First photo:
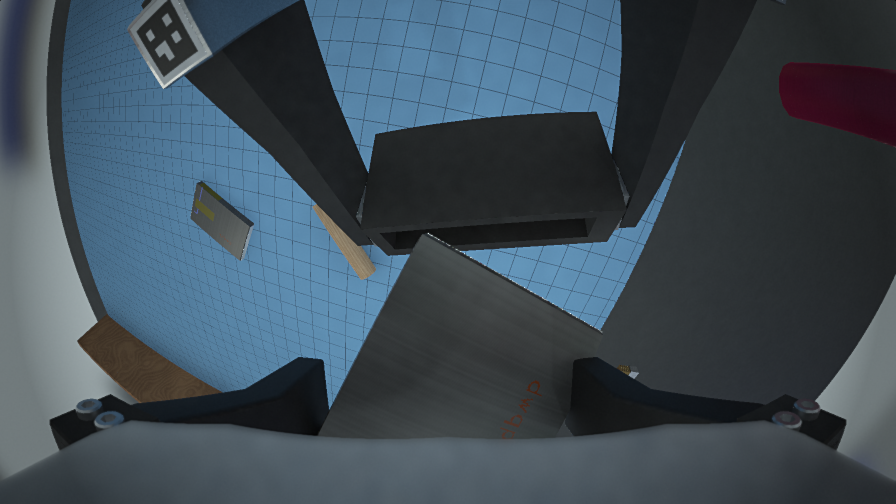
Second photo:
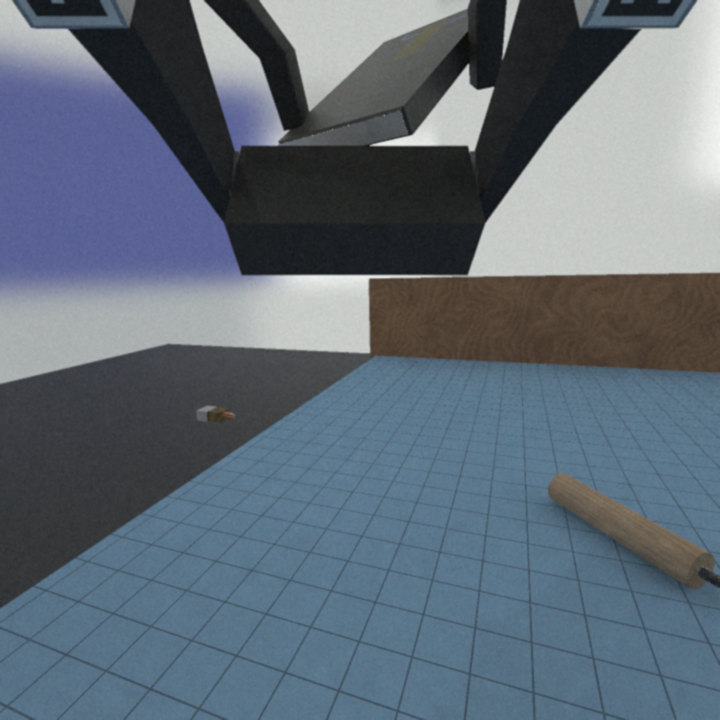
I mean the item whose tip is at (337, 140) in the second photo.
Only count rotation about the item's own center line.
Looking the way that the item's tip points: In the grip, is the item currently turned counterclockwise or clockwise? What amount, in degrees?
13.6° clockwise

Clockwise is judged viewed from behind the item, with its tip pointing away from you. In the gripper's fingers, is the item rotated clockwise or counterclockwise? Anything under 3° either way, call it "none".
clockwise

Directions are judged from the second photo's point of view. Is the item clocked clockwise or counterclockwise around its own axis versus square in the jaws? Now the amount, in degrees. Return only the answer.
13.6° counterclockwise
